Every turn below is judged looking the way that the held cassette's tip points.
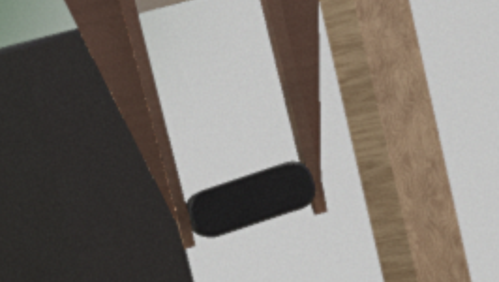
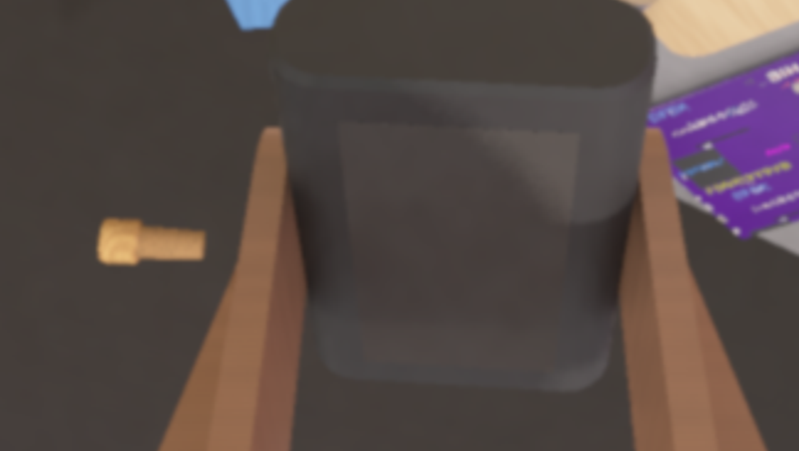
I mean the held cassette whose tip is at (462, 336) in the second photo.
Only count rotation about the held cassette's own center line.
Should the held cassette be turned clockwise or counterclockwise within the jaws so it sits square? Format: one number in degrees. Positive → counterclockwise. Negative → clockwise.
4

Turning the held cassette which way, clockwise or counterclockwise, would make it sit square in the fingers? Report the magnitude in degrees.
Counterclockwise, 4°
